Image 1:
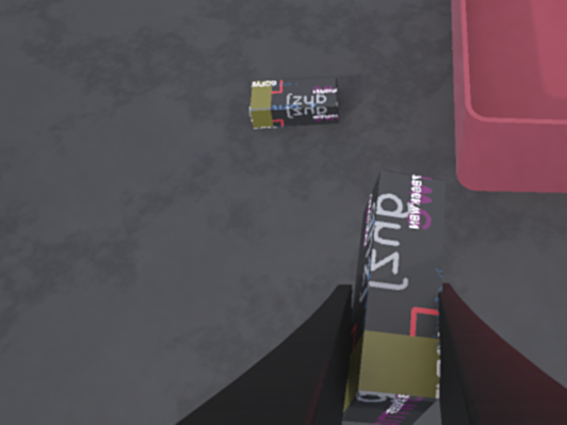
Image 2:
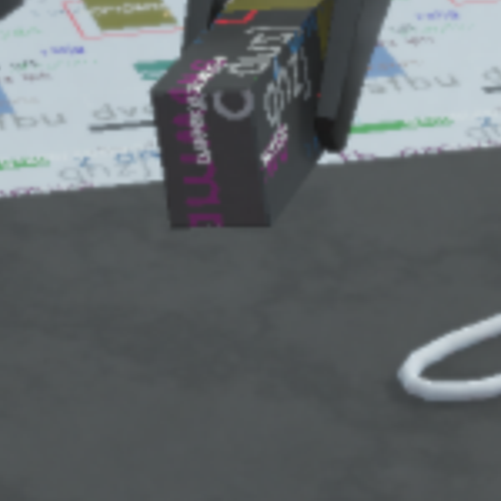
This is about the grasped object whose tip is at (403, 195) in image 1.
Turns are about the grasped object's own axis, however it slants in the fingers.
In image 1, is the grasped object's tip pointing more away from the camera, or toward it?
away

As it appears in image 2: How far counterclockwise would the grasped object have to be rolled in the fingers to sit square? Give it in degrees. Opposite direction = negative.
-12

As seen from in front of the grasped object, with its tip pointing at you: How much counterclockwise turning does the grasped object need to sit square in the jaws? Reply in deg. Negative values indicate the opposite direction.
-12
